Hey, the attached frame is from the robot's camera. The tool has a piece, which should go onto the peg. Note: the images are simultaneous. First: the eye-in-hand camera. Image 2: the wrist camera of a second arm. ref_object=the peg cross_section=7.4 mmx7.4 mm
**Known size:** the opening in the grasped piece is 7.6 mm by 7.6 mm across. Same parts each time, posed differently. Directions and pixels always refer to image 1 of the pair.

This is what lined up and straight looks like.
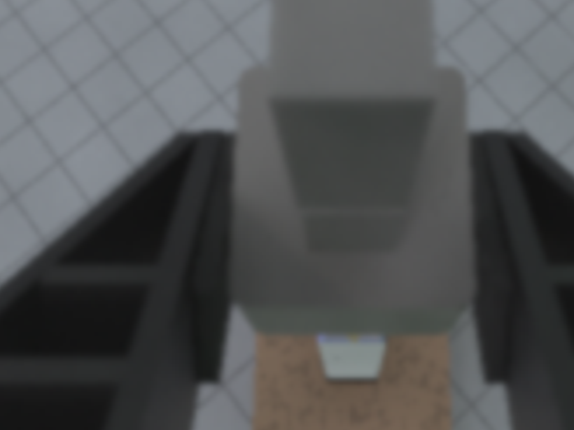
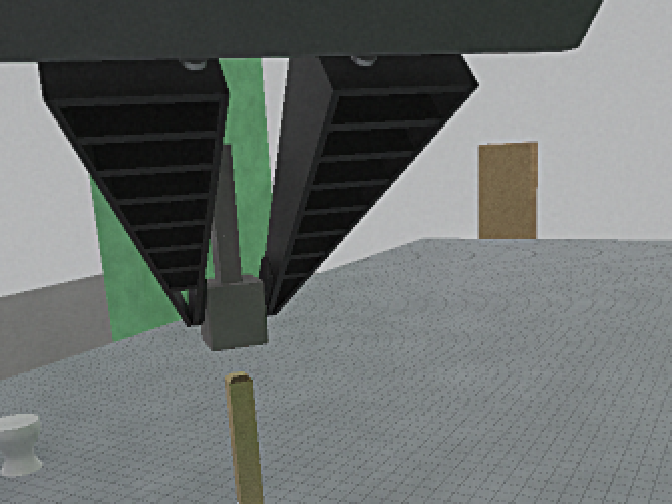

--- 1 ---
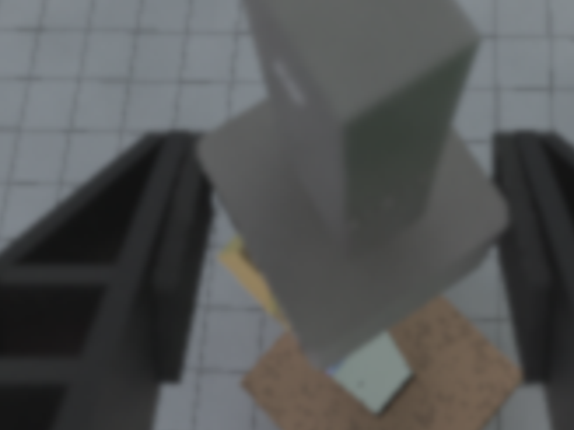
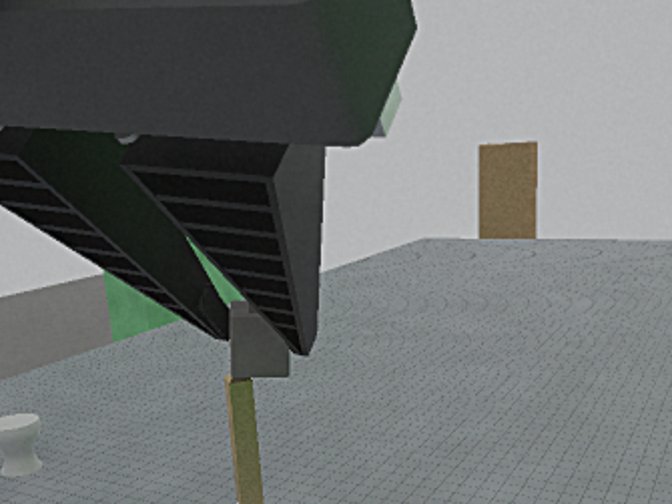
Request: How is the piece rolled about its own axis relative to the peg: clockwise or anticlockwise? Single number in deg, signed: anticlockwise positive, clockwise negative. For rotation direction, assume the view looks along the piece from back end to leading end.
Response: -14
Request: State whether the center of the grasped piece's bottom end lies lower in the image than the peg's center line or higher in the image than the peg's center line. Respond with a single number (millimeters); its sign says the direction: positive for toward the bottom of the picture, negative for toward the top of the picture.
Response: -1.4
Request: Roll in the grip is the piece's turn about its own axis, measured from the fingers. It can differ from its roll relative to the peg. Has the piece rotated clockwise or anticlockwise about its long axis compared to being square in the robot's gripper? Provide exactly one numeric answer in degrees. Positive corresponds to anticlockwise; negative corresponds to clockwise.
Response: +32
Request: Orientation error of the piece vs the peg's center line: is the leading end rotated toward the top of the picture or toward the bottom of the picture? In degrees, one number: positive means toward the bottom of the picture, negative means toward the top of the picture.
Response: -1
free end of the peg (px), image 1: (269, 250)
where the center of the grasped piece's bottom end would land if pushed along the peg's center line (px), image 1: (354, 233)

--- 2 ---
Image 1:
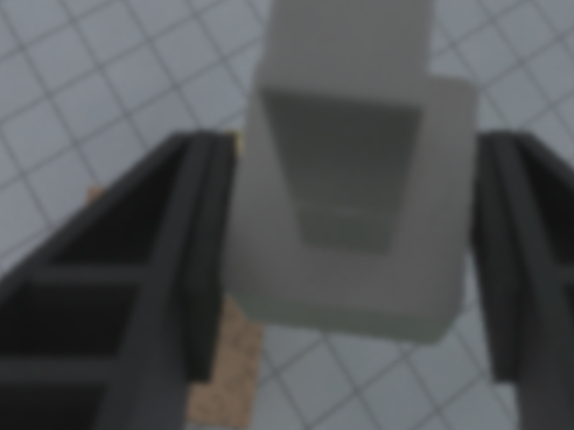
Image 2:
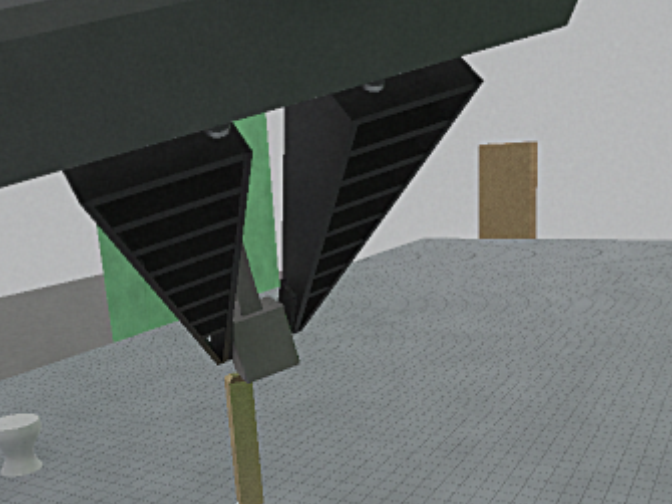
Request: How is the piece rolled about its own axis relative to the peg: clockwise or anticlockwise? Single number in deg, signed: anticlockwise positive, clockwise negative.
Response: 0
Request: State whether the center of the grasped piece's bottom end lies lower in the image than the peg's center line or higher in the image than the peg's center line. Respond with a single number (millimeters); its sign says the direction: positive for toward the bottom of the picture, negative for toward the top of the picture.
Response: +5.0
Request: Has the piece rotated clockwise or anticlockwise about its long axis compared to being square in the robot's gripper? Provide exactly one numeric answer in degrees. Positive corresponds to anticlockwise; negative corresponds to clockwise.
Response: -7
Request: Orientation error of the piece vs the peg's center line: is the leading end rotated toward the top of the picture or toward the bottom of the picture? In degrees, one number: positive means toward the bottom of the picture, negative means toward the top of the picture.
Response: +1
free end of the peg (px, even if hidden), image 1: (261, 170)
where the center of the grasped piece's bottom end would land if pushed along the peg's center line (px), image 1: (348, 231)

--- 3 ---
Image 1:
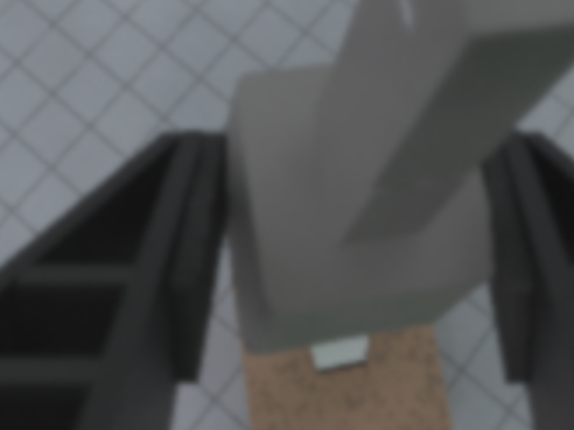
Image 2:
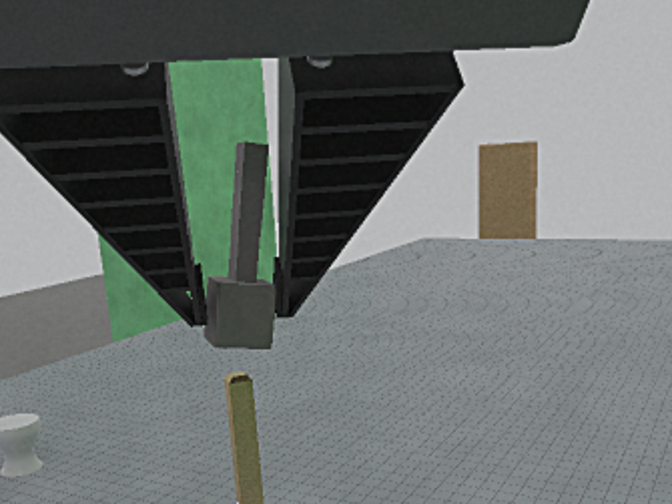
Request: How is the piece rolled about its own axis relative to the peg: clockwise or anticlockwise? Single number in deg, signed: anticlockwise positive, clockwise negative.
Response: 0
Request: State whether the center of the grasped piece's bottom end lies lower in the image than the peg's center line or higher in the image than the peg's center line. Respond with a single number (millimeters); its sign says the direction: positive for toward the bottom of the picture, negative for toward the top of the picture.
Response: +3.8
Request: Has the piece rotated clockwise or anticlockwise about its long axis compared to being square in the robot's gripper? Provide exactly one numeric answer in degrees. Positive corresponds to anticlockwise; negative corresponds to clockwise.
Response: +11
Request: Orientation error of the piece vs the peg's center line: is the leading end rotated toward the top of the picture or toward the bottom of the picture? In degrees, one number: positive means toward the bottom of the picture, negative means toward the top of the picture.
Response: +3
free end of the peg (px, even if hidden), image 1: (323, 214)
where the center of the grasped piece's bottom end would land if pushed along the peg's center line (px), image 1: (329, 256)

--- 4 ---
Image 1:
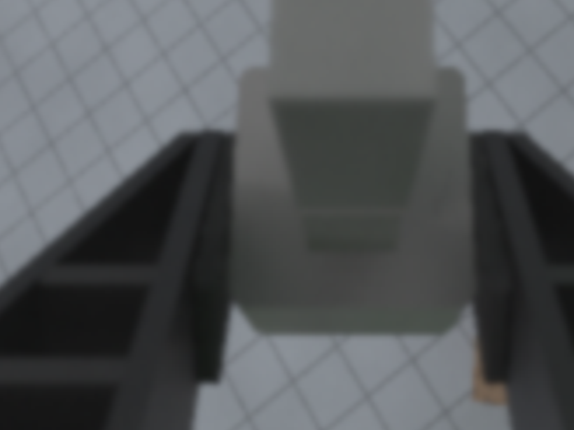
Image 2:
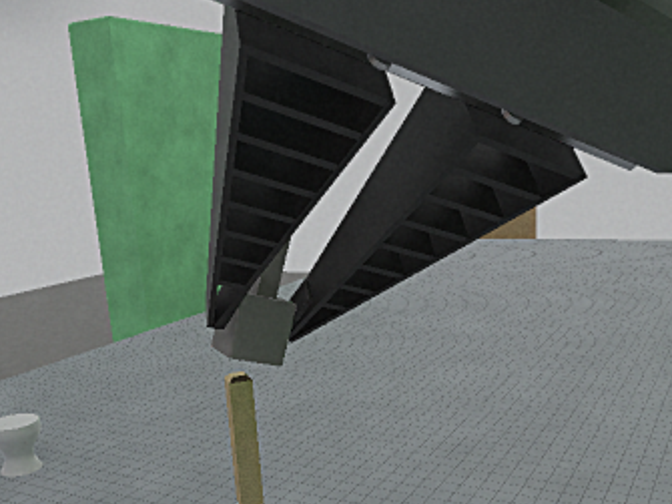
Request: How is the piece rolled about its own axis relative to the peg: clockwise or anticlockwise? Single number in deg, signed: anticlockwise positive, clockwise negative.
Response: +7
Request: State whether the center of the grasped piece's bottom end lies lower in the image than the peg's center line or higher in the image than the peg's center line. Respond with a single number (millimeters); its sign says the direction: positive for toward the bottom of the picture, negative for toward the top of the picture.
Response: +8.1
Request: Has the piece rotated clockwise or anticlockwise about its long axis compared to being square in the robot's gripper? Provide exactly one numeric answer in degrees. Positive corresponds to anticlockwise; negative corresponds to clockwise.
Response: 0
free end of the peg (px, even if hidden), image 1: (372, 155)
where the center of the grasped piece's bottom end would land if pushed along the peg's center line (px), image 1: (378, 242)
